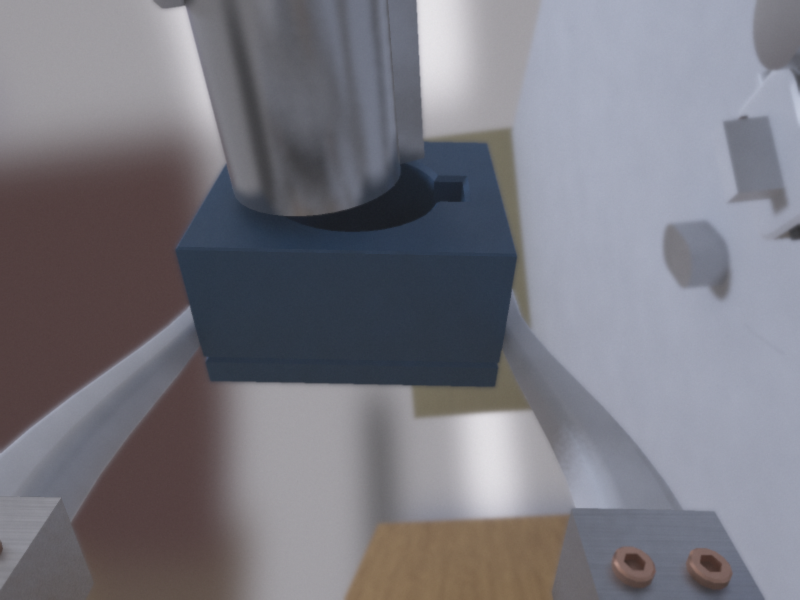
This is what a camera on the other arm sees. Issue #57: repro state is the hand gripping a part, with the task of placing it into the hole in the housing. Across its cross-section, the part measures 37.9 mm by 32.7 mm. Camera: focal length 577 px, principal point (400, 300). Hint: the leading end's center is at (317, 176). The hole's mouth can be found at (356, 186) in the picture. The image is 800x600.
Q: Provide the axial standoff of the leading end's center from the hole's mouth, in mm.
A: 3.6 mm
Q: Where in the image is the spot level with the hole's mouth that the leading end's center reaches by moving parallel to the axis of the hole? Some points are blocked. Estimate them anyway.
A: (319, 193)
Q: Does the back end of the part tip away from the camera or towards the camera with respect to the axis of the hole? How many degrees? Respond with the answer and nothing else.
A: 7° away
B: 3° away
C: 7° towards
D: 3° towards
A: B
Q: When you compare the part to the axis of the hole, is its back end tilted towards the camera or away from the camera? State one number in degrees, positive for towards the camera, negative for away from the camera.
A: -3
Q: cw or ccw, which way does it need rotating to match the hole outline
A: cw
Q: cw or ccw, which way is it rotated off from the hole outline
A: ccw
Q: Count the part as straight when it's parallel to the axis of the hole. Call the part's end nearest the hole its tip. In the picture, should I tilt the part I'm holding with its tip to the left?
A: Yes
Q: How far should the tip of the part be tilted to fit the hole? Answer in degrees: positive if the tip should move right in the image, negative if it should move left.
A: -5°
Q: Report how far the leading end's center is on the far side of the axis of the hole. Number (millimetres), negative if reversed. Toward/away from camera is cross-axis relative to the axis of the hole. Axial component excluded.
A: -2.3
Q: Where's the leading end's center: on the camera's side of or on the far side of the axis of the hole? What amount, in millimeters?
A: Camera's side, 2.3 mm
